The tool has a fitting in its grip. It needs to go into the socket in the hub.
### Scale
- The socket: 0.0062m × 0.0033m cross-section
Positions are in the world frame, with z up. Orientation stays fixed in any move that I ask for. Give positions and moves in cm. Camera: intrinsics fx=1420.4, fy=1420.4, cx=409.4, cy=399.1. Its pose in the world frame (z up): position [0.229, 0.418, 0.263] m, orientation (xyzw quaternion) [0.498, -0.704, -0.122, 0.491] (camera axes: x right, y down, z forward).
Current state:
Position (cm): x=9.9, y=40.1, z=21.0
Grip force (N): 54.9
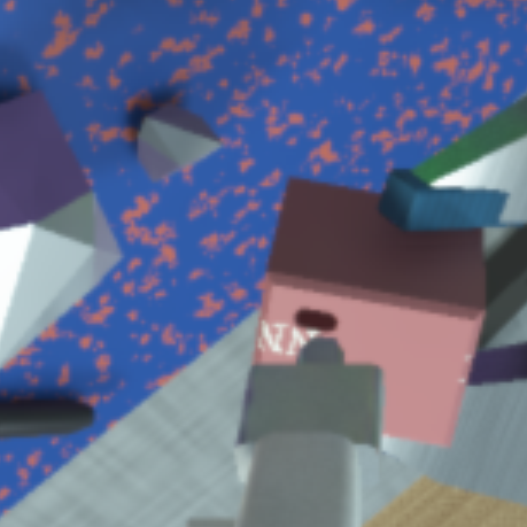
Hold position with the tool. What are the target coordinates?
x=9.9, y=40.1, z=21.0
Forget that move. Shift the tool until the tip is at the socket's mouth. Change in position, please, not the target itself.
x=-1.6, y=-0.7, z=-1.5
